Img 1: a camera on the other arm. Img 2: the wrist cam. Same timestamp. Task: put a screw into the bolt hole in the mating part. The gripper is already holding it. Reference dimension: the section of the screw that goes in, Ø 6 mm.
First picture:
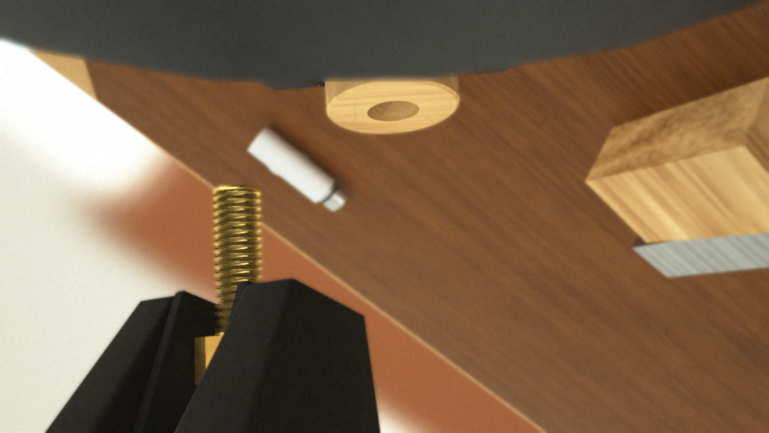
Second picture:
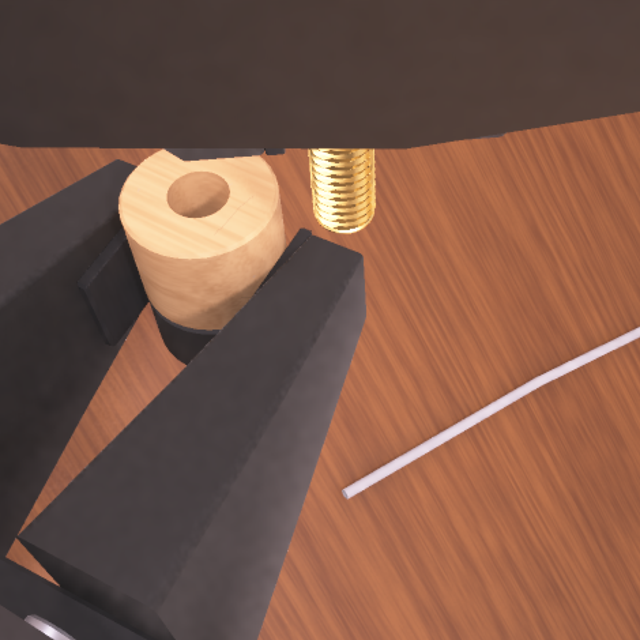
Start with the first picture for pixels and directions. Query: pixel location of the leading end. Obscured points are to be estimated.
[236, 190]
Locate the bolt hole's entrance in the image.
[393, 111]
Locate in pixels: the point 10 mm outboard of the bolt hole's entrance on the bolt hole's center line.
[398, 182]
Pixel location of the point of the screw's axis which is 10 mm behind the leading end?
[238, 268]
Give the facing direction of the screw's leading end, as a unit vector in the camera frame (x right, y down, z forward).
[-0.07, -0.98, 0.19]
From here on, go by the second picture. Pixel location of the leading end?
[344, 212]
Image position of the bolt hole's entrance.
[198, 194]
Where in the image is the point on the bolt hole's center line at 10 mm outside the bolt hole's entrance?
[182, 126]
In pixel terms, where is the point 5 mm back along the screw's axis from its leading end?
[342, 174]
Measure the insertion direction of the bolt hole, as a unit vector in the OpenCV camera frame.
[0.03, 0.53, 0.85]
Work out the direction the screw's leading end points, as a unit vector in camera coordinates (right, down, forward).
[0.03, 0.53, 0.85]
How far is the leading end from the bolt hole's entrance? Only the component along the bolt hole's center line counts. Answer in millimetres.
10.1 mm
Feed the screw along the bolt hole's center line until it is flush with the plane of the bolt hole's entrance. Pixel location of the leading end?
[348, 278]
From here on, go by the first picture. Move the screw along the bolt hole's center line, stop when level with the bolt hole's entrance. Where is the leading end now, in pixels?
[235, 115]
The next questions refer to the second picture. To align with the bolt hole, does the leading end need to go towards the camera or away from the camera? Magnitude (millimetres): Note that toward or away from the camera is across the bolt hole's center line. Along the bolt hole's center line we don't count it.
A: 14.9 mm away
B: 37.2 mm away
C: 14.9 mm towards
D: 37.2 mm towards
A
